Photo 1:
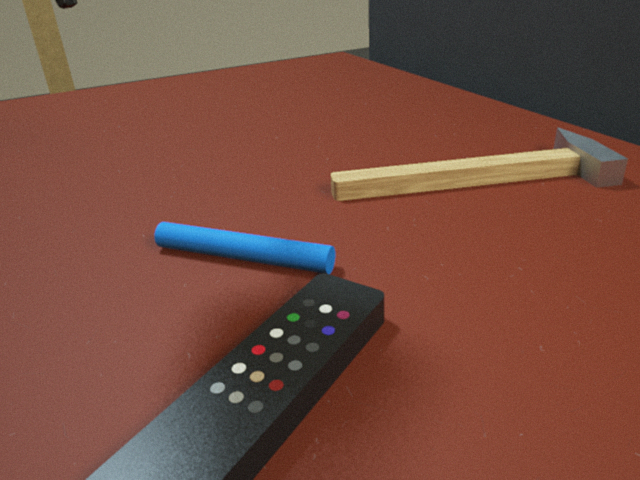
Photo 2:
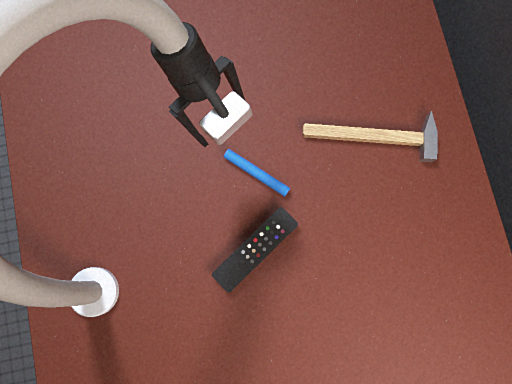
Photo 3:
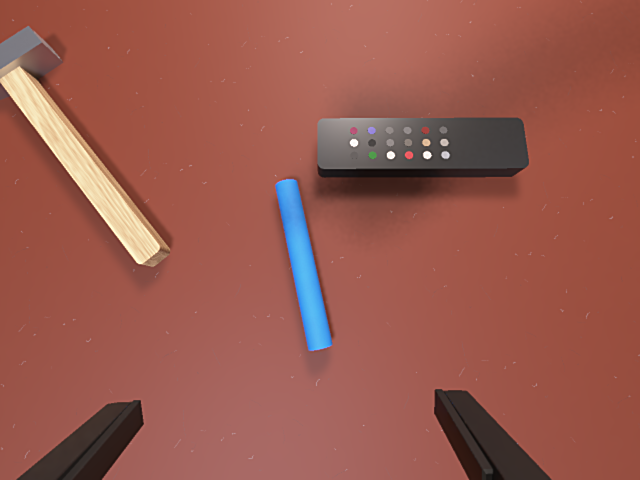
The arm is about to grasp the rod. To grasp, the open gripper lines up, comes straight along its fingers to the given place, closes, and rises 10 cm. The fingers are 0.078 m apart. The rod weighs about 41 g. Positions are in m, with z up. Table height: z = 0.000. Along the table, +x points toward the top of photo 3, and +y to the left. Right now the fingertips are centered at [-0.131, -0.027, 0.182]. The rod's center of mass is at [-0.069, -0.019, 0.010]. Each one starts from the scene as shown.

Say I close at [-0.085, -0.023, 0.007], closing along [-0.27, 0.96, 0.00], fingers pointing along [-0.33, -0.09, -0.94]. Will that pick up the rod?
Yes.

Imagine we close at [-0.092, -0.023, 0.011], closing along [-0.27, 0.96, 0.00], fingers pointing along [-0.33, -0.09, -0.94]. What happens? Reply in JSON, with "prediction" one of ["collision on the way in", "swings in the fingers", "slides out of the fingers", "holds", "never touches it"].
{"prediction": "holds"}

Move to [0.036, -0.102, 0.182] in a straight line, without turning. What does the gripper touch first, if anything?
Nothing

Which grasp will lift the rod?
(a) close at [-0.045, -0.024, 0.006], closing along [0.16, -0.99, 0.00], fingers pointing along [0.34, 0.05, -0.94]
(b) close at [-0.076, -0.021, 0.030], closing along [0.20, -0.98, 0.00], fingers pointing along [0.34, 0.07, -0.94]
(a)

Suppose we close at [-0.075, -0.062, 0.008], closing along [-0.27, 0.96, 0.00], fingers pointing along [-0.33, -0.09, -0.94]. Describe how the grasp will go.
A finger hits the rod on the way in.

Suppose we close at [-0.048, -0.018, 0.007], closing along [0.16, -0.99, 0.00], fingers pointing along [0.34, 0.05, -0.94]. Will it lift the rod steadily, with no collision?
Yes

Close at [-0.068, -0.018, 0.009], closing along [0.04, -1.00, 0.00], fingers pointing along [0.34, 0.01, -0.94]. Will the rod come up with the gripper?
Yes

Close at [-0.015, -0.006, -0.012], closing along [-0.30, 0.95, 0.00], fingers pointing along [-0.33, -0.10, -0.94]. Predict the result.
A finger hits the remote on the way in.

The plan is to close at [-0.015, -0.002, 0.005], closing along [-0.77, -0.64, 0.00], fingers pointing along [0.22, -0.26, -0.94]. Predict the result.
A finger hits the rod on the way in.

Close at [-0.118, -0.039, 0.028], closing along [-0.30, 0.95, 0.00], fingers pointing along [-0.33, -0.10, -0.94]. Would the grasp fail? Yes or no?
Yes

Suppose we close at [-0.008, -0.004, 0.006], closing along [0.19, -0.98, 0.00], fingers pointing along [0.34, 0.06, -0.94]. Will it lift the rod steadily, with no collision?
Yes
